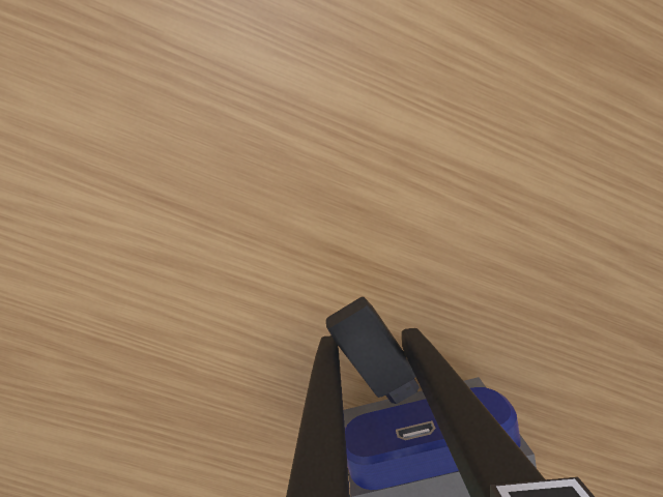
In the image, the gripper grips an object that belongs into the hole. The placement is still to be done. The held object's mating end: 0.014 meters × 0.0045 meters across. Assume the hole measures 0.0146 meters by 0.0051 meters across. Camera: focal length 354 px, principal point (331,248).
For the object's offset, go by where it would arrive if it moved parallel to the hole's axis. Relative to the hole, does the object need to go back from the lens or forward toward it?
Forward toward the lens, 6 mm.
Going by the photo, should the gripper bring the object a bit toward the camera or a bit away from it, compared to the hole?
A bit toward the camera, 6 mm.
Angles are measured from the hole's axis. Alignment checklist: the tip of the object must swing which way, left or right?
left
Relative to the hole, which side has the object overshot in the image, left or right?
Left
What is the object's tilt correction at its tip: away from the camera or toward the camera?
The tip needs 8° toward the camera.
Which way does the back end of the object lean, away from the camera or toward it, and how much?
Toward the camera, 8 degrees.
